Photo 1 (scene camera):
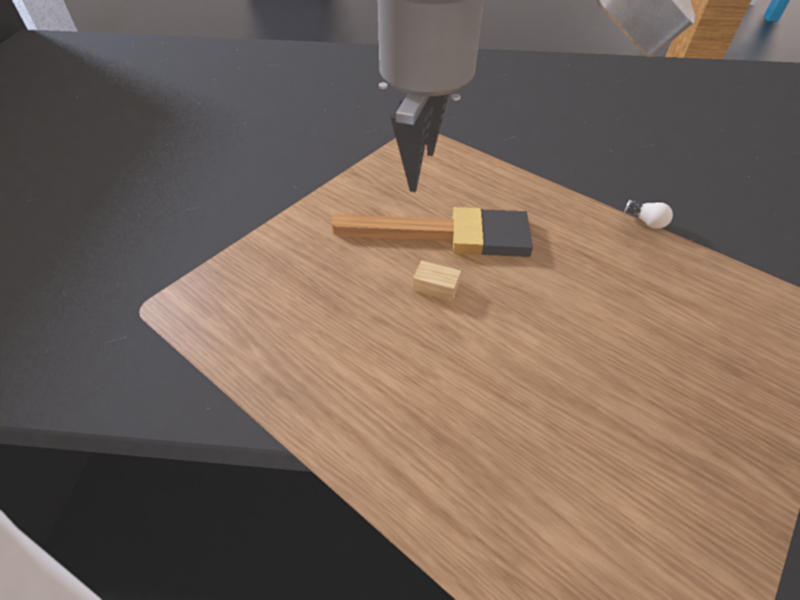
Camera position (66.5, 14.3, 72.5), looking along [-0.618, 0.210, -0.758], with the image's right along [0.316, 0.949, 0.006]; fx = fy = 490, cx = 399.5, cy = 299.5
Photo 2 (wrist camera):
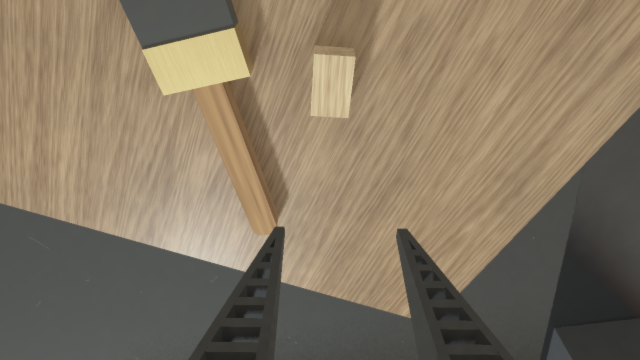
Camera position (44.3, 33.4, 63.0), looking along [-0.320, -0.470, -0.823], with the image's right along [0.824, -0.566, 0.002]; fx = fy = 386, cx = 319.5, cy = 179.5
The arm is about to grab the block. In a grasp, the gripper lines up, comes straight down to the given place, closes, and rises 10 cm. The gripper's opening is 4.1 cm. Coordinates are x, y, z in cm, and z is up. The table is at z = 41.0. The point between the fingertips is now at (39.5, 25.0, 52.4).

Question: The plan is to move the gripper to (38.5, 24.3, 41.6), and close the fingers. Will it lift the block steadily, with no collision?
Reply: No

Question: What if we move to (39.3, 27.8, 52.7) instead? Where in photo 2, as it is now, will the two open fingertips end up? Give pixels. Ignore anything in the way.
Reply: (230, 186) and (354, 188)

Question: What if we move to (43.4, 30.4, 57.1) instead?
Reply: (257, 121) and (500, 126)

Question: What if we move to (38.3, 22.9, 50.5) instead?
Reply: (297, 243) and (390, 244)

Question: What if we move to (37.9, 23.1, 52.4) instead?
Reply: (283, 277) and (384, 279)
